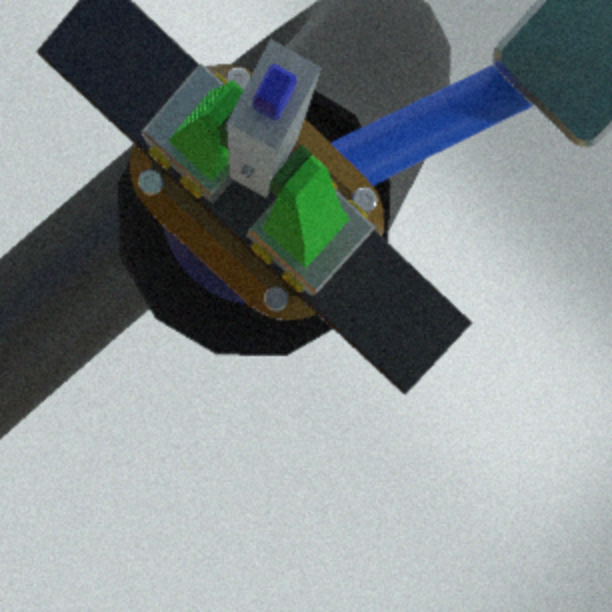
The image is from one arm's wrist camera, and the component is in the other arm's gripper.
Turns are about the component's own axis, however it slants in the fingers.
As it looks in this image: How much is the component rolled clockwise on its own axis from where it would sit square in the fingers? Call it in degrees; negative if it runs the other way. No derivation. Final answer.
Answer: -14
